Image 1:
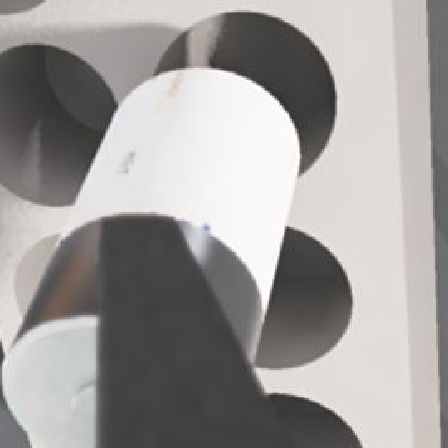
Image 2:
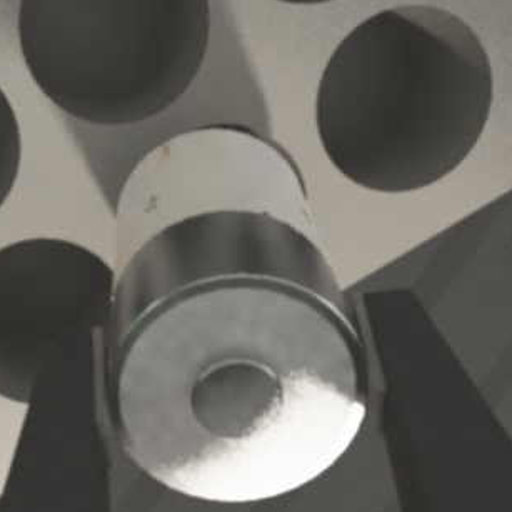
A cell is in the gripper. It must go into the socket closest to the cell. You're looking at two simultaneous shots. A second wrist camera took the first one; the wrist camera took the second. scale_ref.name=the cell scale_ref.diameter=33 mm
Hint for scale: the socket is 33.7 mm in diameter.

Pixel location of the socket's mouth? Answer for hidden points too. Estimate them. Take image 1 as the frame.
(239, 107)
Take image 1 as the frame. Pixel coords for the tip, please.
(201, 153)
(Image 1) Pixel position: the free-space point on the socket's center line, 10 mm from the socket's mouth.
(225, 127)
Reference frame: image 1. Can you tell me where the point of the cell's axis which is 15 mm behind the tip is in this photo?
(183, 205)
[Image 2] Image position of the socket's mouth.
(220, 215)
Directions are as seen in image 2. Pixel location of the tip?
(210, 221)
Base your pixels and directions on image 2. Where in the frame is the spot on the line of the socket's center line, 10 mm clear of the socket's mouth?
(232, 226)
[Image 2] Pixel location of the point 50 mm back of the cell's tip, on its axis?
(230, 354)
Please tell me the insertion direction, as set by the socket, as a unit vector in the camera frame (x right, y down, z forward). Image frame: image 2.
[-0.11, -0.37, 0.92]
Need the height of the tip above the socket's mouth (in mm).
12.8 mm
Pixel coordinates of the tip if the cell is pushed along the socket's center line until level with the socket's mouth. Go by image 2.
(195, 206)
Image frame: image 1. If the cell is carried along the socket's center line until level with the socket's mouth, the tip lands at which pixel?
(220, 126)
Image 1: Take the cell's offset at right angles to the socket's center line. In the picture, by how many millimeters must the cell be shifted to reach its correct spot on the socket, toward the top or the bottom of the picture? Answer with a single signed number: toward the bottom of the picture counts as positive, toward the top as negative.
-4.2 mm
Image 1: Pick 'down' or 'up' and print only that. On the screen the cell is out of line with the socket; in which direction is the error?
down
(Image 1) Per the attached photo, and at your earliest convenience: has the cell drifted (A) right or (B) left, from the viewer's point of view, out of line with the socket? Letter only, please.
B
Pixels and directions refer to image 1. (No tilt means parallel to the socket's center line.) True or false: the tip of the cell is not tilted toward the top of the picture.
False
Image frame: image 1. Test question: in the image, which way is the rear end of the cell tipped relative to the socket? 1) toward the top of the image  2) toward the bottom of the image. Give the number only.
2
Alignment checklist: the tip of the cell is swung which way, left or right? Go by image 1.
left
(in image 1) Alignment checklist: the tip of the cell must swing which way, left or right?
right
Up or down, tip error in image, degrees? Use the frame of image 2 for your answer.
Up 8.3°
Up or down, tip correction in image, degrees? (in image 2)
Down 8.3°
